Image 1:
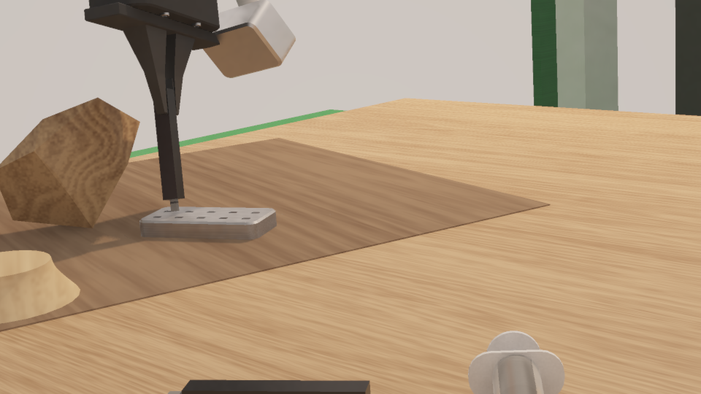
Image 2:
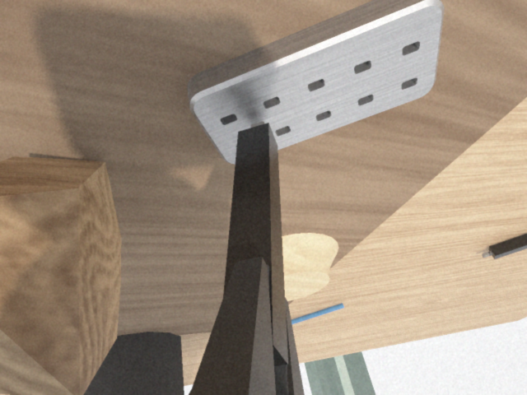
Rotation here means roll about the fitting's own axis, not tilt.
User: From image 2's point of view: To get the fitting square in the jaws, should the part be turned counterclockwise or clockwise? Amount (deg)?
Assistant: 0°
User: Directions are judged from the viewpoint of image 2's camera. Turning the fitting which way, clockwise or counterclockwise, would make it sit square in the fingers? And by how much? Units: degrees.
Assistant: 0°
